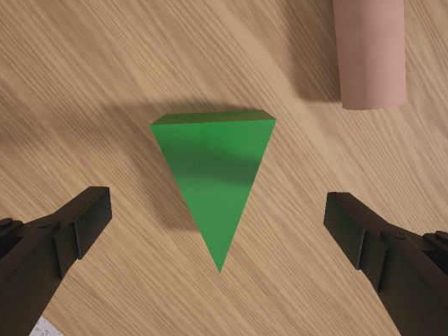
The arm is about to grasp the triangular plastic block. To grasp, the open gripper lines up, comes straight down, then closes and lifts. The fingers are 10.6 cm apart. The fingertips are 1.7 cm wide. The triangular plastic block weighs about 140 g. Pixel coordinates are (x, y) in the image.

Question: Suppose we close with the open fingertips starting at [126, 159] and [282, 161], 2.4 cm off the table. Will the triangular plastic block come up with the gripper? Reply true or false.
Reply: true
